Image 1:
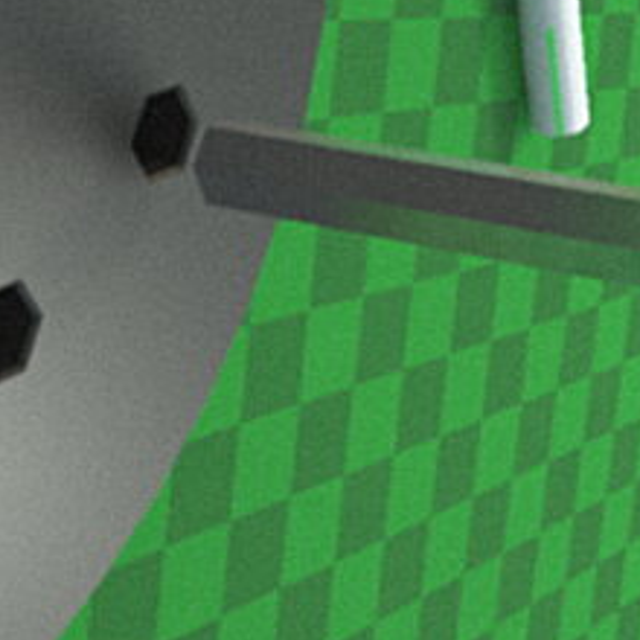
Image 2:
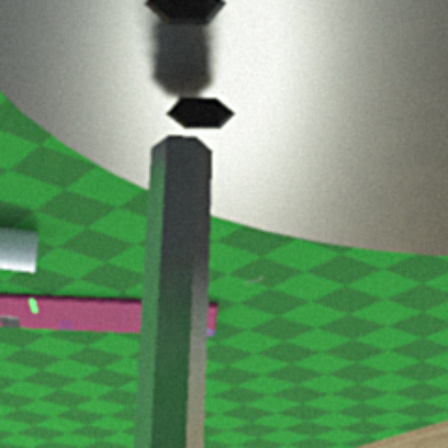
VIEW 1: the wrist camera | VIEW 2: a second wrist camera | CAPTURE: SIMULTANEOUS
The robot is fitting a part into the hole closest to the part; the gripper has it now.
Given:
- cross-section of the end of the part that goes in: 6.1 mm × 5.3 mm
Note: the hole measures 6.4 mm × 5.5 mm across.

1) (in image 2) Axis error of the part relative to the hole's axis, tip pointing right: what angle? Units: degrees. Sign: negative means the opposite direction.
0

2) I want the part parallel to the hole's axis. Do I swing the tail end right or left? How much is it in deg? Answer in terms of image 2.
0 degrees

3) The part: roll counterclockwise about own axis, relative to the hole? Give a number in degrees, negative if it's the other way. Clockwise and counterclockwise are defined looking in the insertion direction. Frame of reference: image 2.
-6

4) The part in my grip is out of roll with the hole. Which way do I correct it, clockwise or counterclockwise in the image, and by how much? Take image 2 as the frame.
Counterclockwise, by 6°.

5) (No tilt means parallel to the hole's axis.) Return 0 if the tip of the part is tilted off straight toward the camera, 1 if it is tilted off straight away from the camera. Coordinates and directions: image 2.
0
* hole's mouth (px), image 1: (165, 133)
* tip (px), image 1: (217, 161)
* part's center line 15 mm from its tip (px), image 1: (412, 196)
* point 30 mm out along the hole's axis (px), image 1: (561, 218)
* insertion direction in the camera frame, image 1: [-0.88, -0.17, 0.45]
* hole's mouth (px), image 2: (200, 113)
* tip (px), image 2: (182, 145)
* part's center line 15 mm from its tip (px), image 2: (175, 290)
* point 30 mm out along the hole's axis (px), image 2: (188, 407)
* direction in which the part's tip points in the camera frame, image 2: [0.03, -0.92, 0.40]
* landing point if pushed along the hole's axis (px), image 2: (183, 113)
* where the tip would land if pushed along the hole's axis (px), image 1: (174, 151)

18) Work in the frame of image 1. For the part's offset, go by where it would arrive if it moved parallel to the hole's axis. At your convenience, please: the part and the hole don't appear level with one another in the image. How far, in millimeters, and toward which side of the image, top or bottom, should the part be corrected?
Toward the top, 1.1 mm
